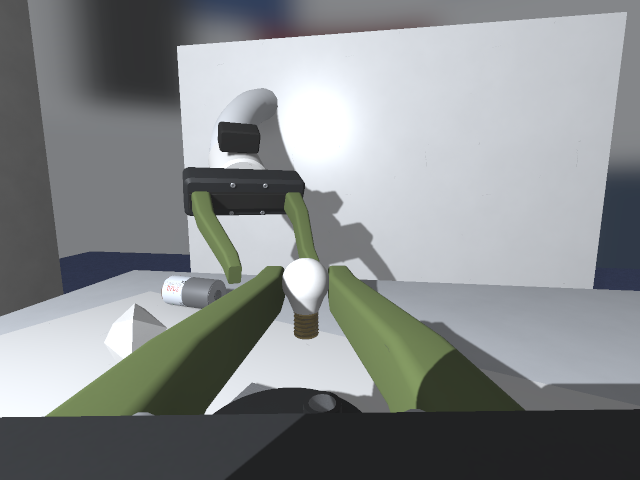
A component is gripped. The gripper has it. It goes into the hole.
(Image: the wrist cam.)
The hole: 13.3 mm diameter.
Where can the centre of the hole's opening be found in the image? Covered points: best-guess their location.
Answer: (322, 402)
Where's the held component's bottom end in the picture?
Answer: (306, 334)
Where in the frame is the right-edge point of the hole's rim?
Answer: (336, 402)
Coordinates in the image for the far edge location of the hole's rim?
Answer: (322, 394)
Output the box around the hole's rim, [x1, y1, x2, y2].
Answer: [308, 394, 336, 411]
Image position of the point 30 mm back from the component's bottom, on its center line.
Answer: (305, 272)
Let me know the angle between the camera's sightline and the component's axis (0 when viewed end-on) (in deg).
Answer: 65°
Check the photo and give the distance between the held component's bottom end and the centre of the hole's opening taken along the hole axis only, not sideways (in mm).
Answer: 33.8 mm
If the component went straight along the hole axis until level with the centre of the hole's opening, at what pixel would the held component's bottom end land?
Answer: (306, 399)
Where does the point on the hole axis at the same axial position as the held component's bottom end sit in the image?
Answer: (322, 336)
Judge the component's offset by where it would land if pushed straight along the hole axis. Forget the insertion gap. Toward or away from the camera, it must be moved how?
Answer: Toward the camera
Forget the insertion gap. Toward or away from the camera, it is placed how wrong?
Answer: Too far away from the camera
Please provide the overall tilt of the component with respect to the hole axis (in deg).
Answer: 0°
